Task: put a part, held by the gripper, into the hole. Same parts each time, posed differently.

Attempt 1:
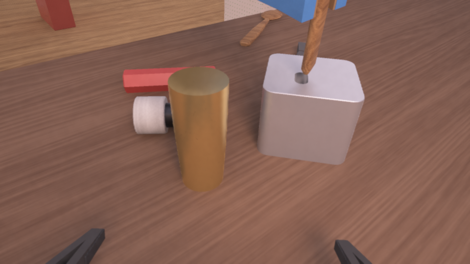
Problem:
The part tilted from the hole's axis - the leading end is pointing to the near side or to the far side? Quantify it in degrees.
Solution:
13.5° to the far side
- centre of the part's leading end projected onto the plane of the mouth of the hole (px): [306, 76]

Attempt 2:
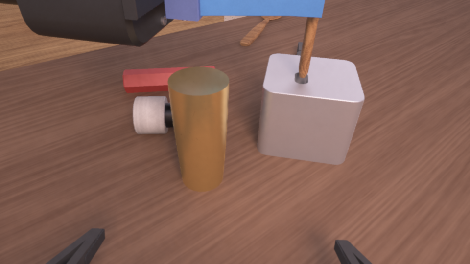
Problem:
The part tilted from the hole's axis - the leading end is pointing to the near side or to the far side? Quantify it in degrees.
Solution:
0.1° to the far side
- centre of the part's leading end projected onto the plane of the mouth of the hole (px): [301, 78]
